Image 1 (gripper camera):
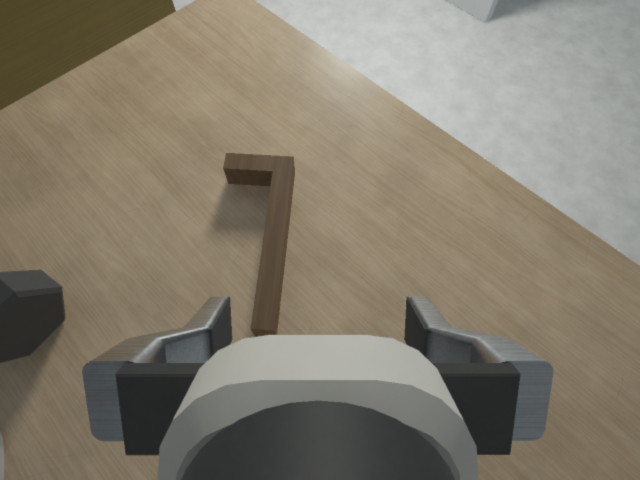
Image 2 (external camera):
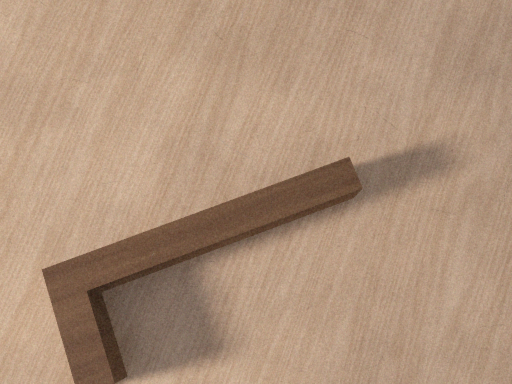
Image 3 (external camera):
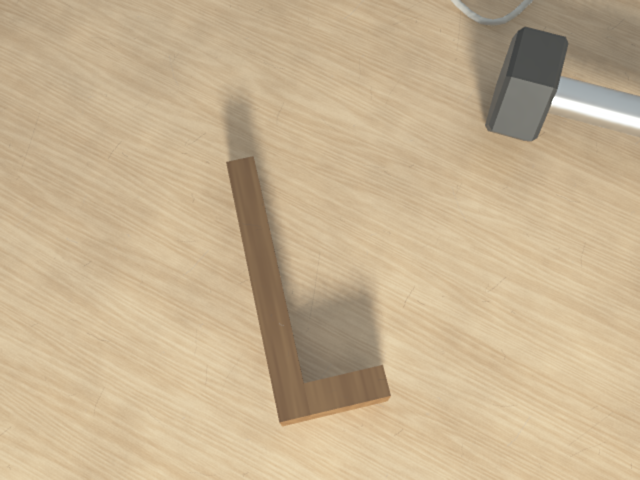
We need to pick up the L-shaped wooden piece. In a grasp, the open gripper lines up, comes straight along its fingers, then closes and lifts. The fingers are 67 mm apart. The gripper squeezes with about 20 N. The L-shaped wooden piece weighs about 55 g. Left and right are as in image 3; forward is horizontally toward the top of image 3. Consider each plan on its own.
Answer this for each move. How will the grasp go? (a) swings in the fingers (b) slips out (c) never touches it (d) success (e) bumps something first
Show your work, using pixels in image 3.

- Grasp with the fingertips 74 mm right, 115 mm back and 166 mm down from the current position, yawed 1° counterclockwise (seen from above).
Open fingertips: (221, 329) and (329, 294)
Their height above the table: 12 mm
Way in: clear.
The fingers overlap it by 24 mm from their tips.
Width at the pads: 19 mm
Once gripped, the pads press on it head-on.
Weight: about 55 g
Center of mass: (283, 308)
The pads can hold that.
Answer: d

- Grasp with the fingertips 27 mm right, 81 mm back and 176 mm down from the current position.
Open fingertips: (151, 277) and (255, 247)
Their height above the table: 2 mm
Way in: a finger hits the L-shaped wooden piece at (242, 188).
Answer: e

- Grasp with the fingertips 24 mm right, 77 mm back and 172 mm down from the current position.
Open fingertips: (144, 269) and (248, 239)
Their height above the table: 6 mm
Way in: a finger hits the L-shaped wooden piece at (238, 188).
Answer: e

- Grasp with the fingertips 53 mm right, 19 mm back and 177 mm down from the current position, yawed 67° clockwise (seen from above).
Open fingertips: (218, 139) and (280, 210)
Their height above the table: 0 mm
Way in: a finger hits the table at (295, 203).
Answer: e

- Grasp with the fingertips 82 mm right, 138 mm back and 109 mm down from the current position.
Open fingertips: (217, 347) and (345, 309)
Their height above the table: 68 mm
Way in: clear.
Between the pads: nothing. They close 49 mm short of it.
Answer: c

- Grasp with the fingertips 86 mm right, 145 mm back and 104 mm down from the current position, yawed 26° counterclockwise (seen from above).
Open fingertips: (237, 386) and (337, 294)
Their height above the table: 74 mm
Way in: clear.
Between the pads: nothing. They close 57 mm short of it.
Answer: c
